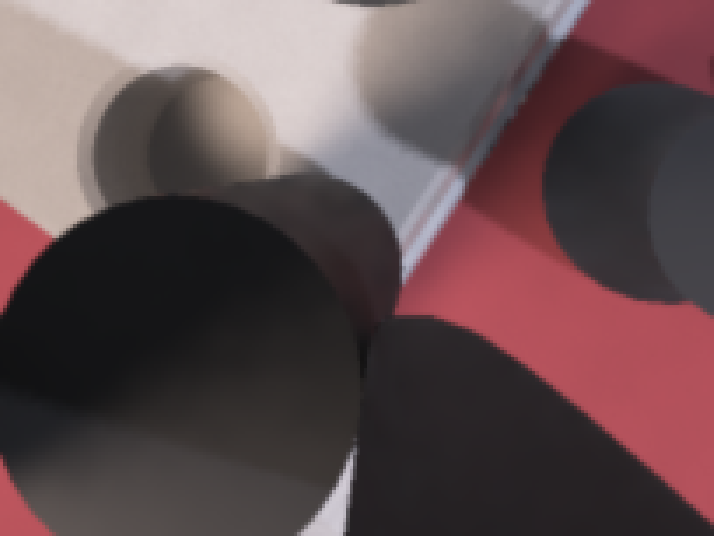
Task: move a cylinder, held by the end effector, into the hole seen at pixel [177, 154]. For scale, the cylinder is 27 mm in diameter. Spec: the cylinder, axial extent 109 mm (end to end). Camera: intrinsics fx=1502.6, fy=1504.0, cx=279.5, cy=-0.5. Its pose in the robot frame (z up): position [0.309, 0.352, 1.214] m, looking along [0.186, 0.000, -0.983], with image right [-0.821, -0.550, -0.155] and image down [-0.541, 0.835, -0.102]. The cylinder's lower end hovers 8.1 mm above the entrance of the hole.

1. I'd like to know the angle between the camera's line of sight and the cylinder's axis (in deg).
6.7
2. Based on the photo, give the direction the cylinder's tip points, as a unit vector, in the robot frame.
[0.04, 0.02, -1.00]
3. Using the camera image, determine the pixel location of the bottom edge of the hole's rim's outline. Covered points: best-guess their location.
(176, 246)
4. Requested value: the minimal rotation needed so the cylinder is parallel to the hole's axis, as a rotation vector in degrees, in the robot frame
[-1, 2, 0]
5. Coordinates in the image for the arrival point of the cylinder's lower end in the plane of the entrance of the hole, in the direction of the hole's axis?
(316, 264)
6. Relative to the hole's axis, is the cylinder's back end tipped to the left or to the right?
right
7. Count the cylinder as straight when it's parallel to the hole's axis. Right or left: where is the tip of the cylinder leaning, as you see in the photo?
left
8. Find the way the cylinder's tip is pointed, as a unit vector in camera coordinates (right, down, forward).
[0.11, 0.10, 0.99]
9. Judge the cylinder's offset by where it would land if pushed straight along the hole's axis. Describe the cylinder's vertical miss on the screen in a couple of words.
Too far down
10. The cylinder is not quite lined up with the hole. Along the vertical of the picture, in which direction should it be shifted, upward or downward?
Upward
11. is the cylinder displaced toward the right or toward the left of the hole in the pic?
toward the right
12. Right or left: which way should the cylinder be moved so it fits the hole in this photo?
left
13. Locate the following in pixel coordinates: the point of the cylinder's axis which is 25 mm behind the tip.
(291, 283)
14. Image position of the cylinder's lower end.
(308, 268)
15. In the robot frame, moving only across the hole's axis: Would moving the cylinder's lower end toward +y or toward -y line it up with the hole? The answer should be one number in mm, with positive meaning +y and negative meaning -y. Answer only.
-2
